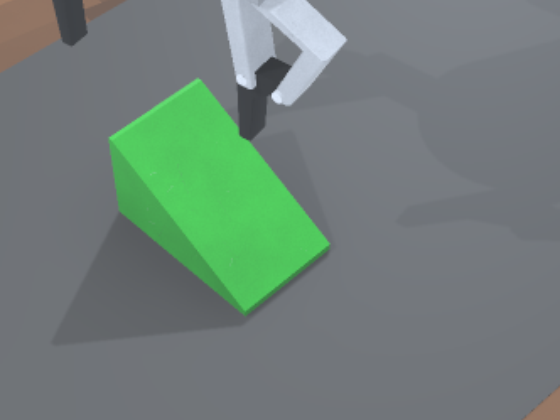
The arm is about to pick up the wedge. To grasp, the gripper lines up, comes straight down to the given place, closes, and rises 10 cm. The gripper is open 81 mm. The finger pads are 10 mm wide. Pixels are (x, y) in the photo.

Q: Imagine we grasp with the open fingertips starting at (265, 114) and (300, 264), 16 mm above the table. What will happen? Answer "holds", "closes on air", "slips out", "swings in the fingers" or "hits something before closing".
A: slips out
